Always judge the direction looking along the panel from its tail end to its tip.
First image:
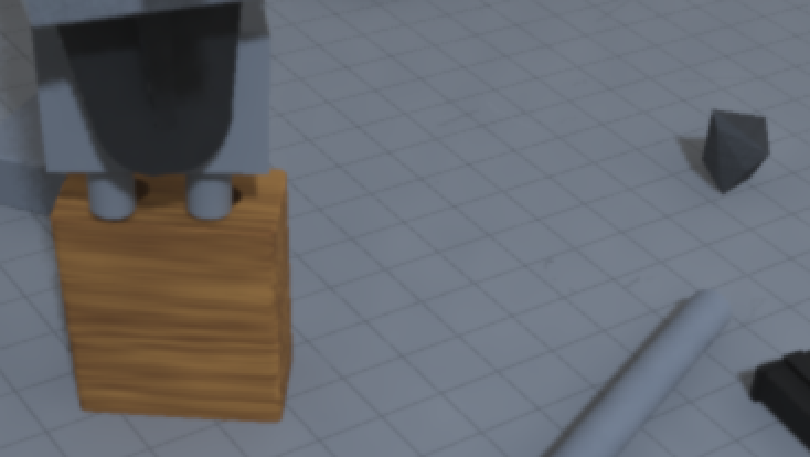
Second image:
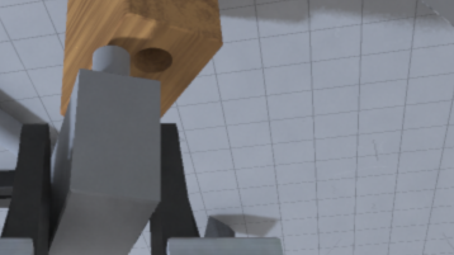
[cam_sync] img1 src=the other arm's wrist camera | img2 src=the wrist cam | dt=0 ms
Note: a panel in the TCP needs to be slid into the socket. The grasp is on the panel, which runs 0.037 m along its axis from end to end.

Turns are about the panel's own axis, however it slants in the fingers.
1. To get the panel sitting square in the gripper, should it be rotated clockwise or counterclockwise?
counterclockwise
